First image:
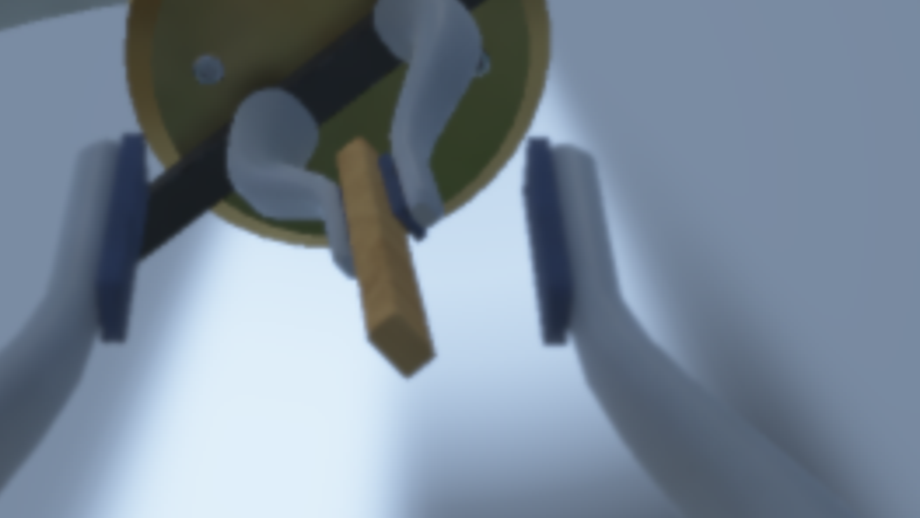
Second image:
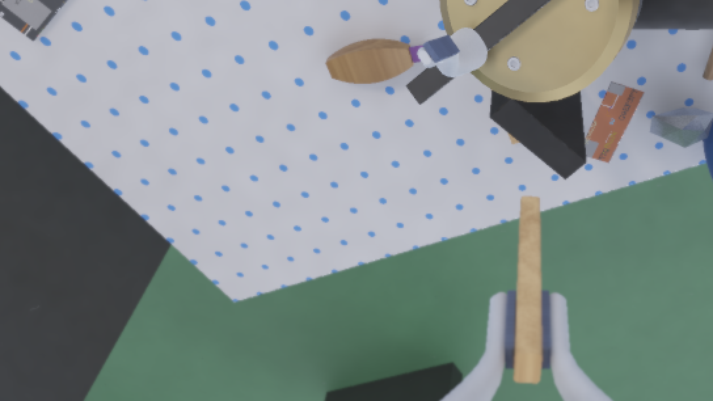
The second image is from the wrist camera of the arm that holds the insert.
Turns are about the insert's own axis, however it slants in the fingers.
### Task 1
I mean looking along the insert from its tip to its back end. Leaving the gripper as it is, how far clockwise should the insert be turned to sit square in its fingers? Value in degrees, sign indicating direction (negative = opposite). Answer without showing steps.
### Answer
+2.8
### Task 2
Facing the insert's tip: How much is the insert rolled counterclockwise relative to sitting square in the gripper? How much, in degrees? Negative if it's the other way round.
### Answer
+2.8
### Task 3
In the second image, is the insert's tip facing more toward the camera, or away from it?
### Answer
away
